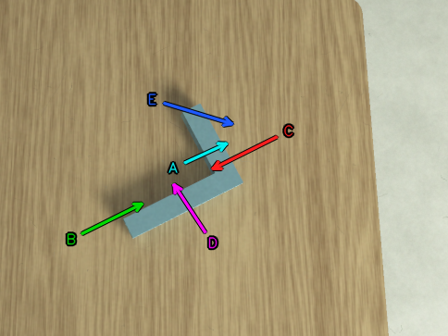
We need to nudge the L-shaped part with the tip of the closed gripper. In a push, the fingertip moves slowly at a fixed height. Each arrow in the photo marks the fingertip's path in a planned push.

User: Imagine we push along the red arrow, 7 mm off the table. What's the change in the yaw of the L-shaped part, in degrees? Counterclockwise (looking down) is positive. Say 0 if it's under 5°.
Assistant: 0
